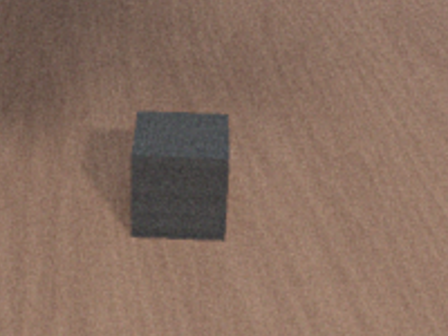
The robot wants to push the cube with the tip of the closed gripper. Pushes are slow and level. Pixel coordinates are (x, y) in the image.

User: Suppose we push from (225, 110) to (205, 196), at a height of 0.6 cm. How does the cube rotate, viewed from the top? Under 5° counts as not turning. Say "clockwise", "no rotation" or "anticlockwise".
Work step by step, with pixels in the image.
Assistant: In the image, it goes mostly down.
The center of mass is at (180, 174). Projected to the push's height, it's at (179, 191).
The push's line passes right of the center of mass.
Pushing down, right of the center of mass, turns it clockwise.
Answer: clockwise
